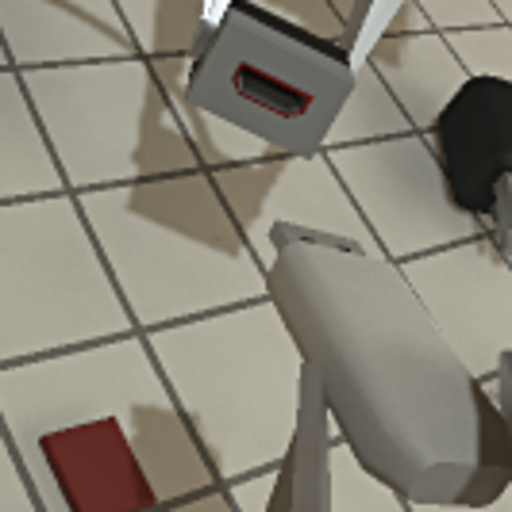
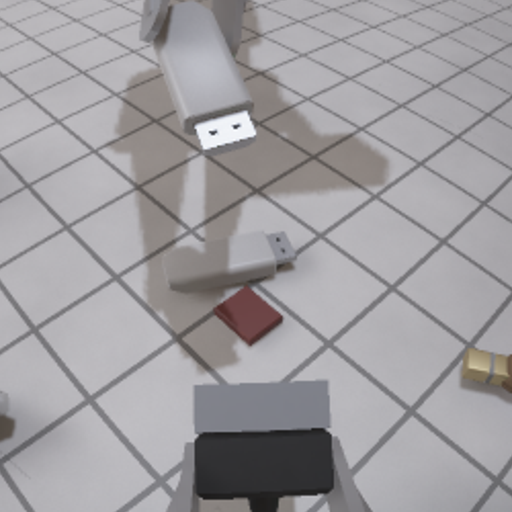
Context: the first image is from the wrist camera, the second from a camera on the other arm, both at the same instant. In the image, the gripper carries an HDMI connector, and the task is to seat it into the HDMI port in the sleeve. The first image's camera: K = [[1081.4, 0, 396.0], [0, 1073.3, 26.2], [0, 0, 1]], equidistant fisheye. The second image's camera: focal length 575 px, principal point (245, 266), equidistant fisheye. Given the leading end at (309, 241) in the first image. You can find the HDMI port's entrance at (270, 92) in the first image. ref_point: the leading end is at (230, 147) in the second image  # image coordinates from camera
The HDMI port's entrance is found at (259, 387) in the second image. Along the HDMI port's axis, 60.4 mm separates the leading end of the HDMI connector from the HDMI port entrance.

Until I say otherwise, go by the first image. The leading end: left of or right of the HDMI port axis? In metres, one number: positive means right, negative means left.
0.0045
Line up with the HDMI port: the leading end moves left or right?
Left
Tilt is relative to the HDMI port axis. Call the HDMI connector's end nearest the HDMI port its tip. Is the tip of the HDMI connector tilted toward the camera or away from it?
toward
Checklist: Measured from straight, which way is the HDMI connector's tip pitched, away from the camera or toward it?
The tip is pitched 9° toward the camera.
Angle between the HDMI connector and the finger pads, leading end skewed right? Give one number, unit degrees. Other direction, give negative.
-19
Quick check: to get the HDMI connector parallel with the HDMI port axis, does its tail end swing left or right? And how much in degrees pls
Left, 15°
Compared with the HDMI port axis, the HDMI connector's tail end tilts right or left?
Right
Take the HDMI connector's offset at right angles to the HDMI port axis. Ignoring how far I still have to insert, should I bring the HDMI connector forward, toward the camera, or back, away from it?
I should bring it forward.
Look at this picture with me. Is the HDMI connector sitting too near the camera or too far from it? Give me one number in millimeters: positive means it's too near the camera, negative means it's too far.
-1.9 mm
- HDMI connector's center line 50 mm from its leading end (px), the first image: (460, 483)
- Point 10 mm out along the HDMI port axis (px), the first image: (271, 110)
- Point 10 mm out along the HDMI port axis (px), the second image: (257, 344)
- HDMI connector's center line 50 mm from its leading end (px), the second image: (176, 12)
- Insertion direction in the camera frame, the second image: [0.04, 0.95, -0.32]
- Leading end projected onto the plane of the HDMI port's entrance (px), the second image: (237, 388)
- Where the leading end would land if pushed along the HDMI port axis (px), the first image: (293, 100)
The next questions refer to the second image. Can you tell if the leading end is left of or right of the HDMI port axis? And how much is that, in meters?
Left, 0.0048 m
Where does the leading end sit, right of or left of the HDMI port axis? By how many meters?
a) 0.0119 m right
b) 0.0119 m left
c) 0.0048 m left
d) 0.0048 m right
c
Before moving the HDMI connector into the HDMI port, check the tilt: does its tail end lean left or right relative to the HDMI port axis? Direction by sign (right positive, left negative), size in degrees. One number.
-18
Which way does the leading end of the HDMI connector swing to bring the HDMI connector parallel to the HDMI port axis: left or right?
Left
